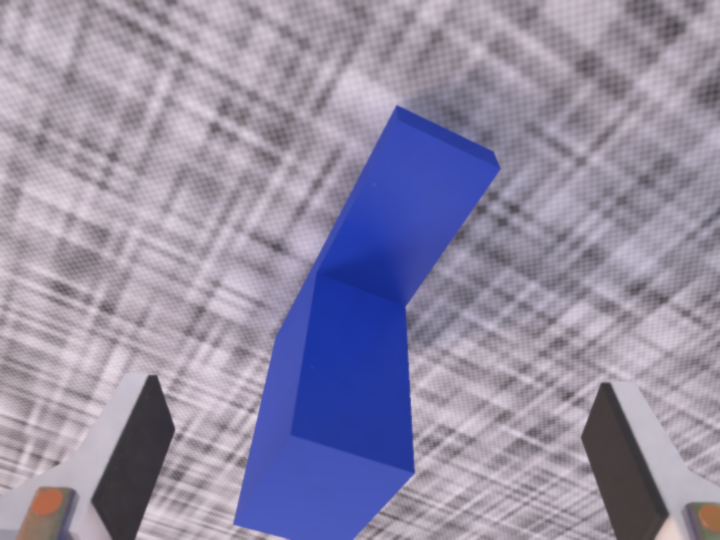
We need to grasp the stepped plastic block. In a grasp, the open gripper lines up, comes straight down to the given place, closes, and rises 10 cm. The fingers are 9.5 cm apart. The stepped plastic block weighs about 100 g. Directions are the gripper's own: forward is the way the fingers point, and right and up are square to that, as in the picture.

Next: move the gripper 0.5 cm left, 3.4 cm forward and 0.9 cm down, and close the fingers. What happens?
It's held firmly, and lifts cleanly.
